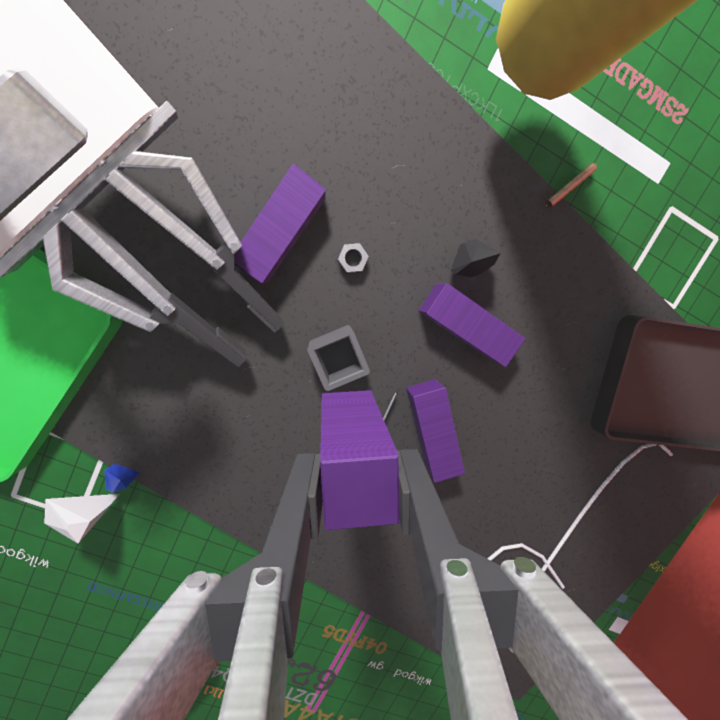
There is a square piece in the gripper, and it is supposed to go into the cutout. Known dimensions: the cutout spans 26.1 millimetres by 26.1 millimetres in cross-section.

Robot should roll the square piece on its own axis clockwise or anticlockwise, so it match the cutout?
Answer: anticlockwise
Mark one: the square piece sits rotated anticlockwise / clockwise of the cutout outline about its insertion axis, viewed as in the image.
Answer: clockwise
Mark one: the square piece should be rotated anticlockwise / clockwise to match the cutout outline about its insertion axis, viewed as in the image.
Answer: anticlockwise
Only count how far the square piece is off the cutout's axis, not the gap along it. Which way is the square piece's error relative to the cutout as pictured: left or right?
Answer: Right
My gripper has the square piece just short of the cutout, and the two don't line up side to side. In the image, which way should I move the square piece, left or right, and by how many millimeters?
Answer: Left, 2 mm
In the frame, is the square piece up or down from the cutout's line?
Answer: It's down from the line in the frame.
